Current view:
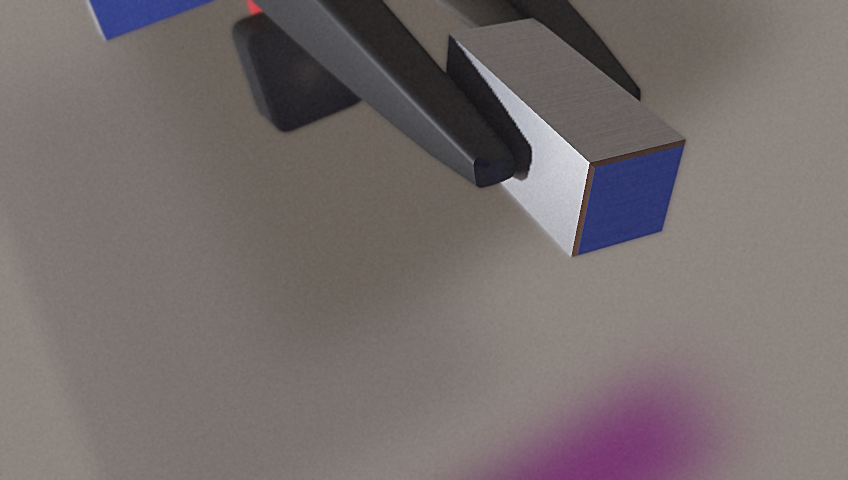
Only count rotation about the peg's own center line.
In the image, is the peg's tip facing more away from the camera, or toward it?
Toward

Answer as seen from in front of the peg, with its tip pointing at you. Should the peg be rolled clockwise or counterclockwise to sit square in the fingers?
Counterclockwise

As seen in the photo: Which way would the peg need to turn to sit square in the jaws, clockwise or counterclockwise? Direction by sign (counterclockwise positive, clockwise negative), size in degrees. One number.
13

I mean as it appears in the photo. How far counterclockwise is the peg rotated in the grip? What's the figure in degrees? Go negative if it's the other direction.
-13
